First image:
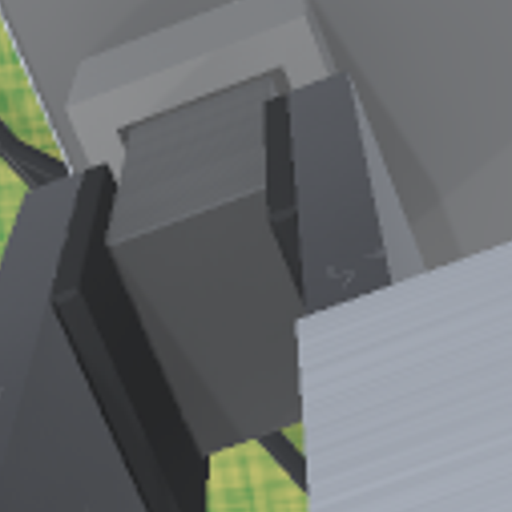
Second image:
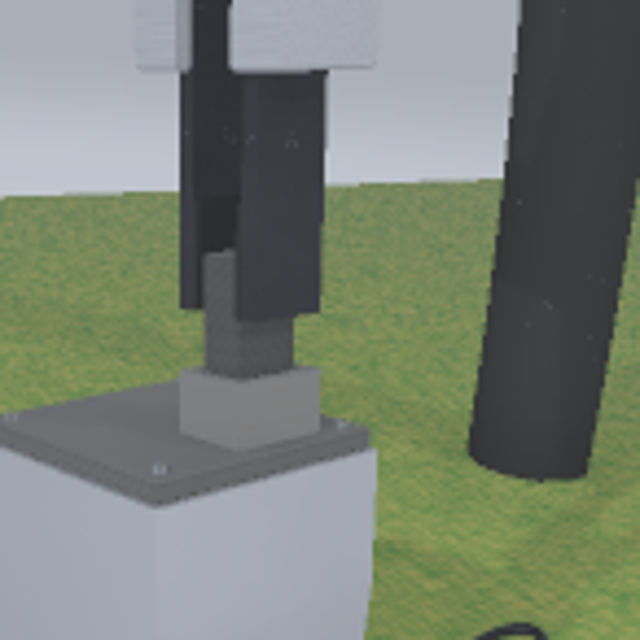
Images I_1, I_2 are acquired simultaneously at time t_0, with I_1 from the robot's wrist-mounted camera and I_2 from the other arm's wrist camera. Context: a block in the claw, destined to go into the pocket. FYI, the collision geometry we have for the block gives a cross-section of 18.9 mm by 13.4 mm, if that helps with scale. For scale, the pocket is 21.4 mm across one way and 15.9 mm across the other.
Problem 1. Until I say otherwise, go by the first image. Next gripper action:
It's lined up and straight, so guide it straight in.
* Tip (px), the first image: [239, 195]
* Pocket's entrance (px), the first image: [243, 203]
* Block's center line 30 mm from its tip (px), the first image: [236, 322]
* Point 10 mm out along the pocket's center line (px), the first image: [243, 241]
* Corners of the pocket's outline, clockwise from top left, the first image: [116, 129], [282, 65], [367, 276], [206, 335]
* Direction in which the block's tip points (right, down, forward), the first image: [0.00, -0.31, 0.95]
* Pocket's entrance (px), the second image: [250, 369]
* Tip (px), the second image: [247, 369]
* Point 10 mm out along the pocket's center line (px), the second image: [251, 331]
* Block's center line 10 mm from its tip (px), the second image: [248, 331]
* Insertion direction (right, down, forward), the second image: [0.02, 0.96, 0.26]
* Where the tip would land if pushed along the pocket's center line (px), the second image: [247, 369]
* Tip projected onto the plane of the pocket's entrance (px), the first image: [239, 195]

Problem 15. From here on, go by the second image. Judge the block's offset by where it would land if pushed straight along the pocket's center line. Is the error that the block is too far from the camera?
No

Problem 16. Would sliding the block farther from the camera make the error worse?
No
